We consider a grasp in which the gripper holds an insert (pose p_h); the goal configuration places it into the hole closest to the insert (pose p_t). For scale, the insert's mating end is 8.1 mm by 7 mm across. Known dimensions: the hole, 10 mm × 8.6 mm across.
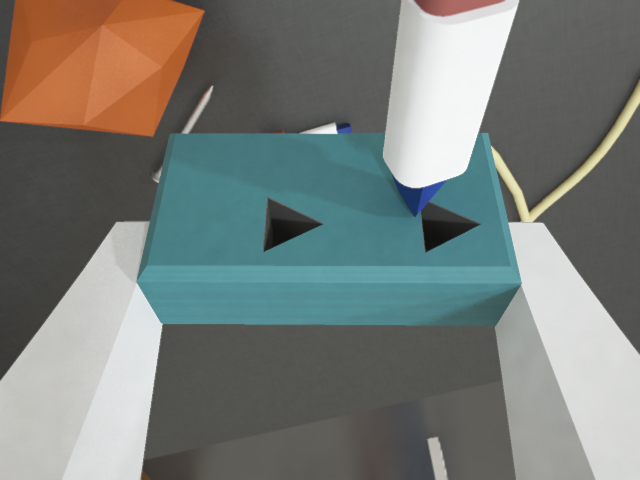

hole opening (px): (441, 223)
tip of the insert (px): (415, 202)
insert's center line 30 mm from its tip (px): (453, 27)
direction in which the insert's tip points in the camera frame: [0.02, 0.57, 0.82]
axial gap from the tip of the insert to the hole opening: 0.2 mm
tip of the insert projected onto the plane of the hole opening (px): (415, 203)
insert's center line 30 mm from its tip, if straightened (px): (453, 31)
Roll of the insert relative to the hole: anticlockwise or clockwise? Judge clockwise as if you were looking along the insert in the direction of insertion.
anticlockwise
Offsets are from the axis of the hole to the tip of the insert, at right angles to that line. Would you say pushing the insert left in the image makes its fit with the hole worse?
Yes
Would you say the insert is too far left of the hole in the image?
Yes
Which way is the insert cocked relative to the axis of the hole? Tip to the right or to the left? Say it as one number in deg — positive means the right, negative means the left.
0
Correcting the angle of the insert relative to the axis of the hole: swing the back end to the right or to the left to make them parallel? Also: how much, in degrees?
0°
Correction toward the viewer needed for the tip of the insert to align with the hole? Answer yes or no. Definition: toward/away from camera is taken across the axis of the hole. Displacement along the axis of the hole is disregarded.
yes
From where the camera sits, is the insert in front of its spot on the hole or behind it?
behind
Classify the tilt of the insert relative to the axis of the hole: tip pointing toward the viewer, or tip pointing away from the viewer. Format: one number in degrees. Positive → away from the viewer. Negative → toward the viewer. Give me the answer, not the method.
-1
